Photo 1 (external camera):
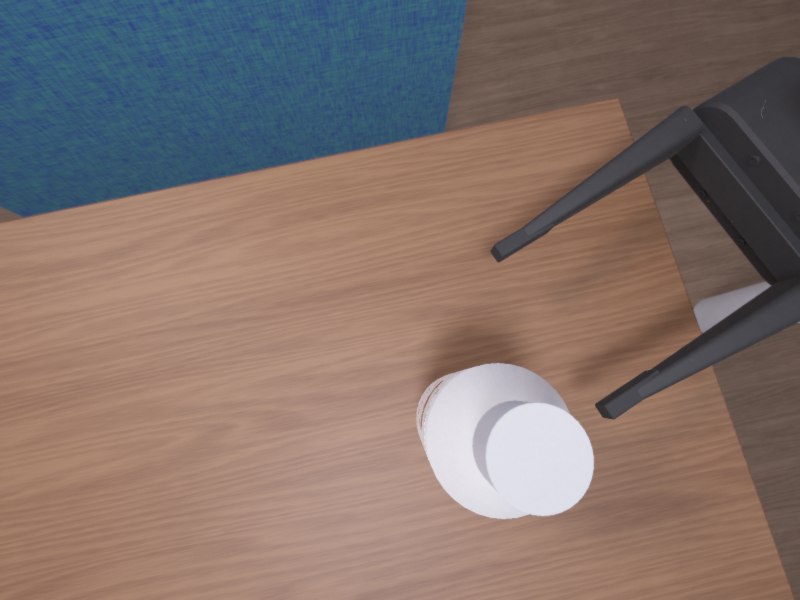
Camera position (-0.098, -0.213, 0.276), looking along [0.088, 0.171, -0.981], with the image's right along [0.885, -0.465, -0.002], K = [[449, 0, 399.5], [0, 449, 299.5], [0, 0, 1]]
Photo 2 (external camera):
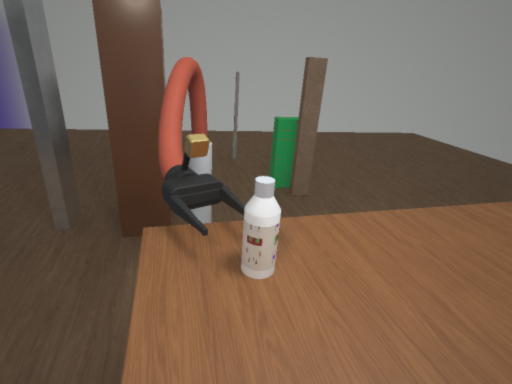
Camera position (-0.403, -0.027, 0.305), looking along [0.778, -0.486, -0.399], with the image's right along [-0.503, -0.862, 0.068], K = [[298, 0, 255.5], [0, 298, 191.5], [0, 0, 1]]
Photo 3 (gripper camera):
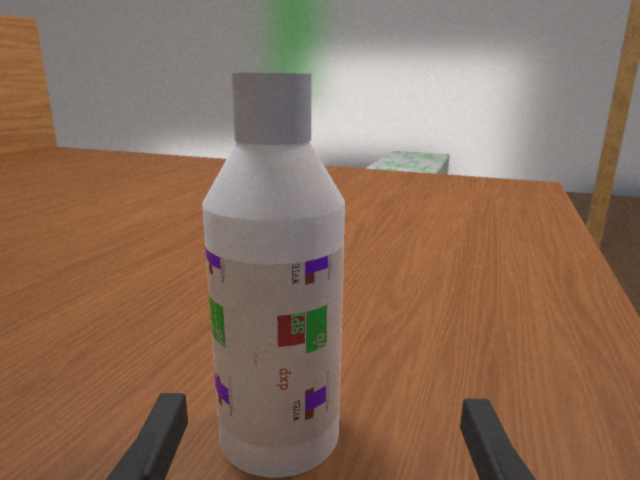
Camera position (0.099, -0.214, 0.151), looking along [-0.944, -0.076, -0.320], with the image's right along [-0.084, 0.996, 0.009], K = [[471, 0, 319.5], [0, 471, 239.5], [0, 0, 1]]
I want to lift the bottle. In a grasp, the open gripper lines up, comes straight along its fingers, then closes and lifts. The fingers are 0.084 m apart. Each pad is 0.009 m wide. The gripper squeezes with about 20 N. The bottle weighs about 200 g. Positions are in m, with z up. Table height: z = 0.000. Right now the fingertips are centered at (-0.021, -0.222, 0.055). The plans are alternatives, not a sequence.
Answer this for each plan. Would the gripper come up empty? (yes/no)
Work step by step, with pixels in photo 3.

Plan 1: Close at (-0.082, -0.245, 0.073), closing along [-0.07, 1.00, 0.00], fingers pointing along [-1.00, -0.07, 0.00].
Open fingertips: (182, 274) and (381, 277)
Their height above the table: 0.073 m
Way in: clear.
The fingers overlap it by 0.034 m from their tips.
Width at the pads: 0.053 m
Once gripped, the pads press on it head-on.
Weight: about 200 g
Center of mass: (276, 302)
The pads can hold that.
Answer: no

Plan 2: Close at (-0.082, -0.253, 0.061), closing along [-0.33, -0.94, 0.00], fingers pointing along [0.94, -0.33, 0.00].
Open fingertips: (186, 285) and (356, 322)
Their height above the table: 0.061 m
Way in: clear.
The fingers overlap it by 0.022 m from their tips.
Width at the pads: 0.051 m
Once gripped, the pads press on it about 15° from head-on.
Weight: about 200 g
Center of mass: (276, 302)
The pads can hold that.
Answer: no

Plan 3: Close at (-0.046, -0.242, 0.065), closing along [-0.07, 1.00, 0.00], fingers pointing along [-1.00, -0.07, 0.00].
Open fingertips: (155, 334) and (392, 338)
Their height above the table: 0.065 m
Way in: clear.
Between the pads: nothing. They close 0.002 m short of it.
Answer: yes

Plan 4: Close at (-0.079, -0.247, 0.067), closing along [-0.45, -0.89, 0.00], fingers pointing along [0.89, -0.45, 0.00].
Open fingertips: (202, 271) and (365, 317)
Their height above the table: 0.067 m
Way in: clear.
The fingers overlap it by 0.023 m from their tips.
Width at the pads: 0.052 m
Once gripped, the pads press on it about 10° from head-on.
Weight: about 200 g
Center of mass: (276, 302)
The pads can hold that.
Answer: no

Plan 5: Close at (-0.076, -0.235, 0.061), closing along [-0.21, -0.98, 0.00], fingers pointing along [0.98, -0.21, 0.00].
Open fingertips: (212, 296) and (404, 325)
Their height above the table: 0.061 m
Way in: clear.
The fingers overlap it by 0.023 m from their tips.
Width at the pads: 0.052 m
Once gripped, the pads press on it about 10° from head-on.
Weight: about 200 g
Center of mass: (276, 302)
The pads can hold that.
Answer: no
